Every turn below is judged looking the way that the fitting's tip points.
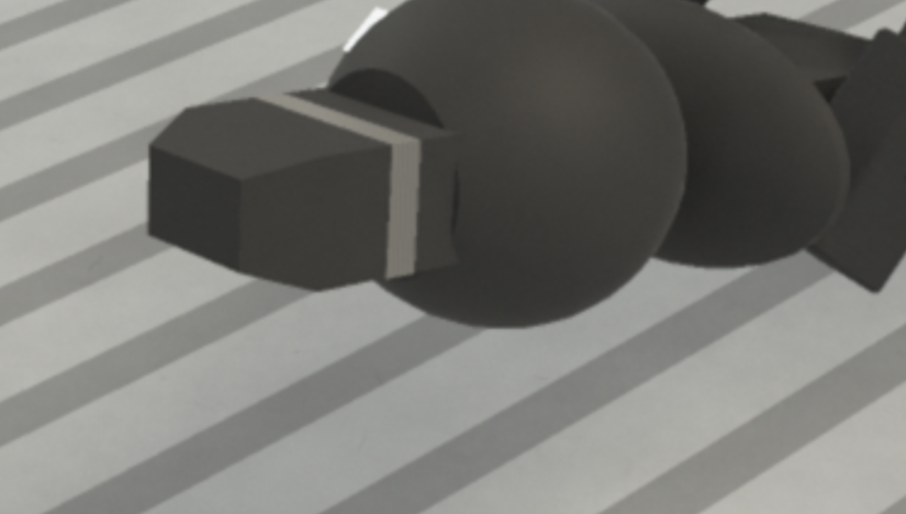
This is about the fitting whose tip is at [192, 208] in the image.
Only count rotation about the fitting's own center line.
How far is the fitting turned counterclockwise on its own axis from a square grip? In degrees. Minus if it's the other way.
-12
